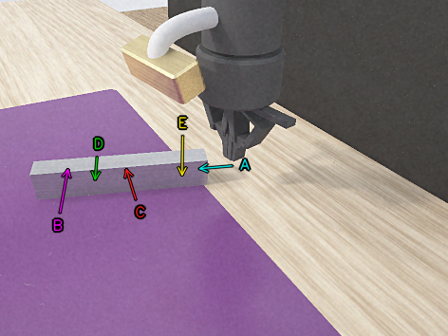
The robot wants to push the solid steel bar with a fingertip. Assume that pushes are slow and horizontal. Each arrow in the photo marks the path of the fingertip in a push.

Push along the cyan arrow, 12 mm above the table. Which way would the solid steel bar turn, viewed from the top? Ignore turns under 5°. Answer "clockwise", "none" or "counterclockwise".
none
